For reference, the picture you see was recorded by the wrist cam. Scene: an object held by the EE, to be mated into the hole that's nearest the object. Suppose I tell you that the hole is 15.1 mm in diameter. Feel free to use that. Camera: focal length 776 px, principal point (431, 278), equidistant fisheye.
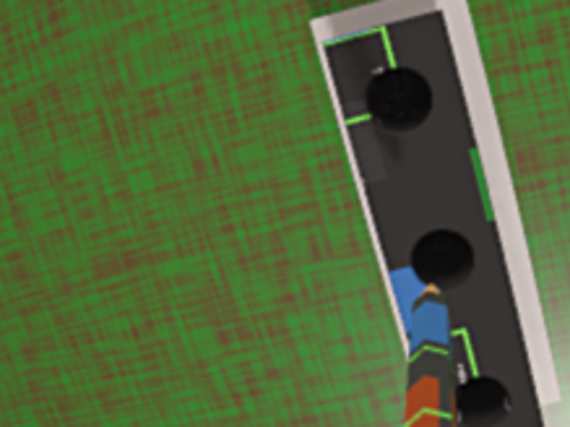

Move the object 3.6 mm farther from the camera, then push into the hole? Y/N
Yes. It's already straight, so go ahead.
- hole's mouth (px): (442, 260)
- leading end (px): (431, 285)
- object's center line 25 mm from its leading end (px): (431, 331)
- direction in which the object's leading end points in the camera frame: [0.00, -0.31, 0.95]
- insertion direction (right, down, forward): [0.00, -0.31, 0.95]
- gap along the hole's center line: 28.7 mm
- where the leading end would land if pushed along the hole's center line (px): (431, 246)
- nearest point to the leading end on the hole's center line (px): (444, 301)
